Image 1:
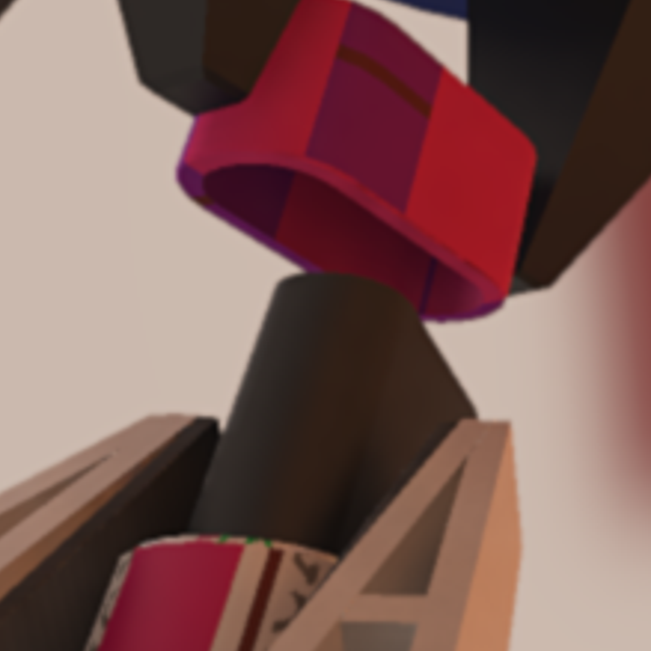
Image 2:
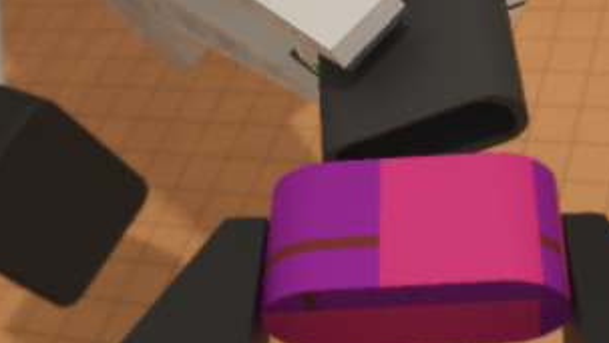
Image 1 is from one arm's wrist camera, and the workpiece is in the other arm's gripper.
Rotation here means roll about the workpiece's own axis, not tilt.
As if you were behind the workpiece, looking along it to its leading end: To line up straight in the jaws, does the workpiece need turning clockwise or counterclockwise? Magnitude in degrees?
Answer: clockwise, 5°
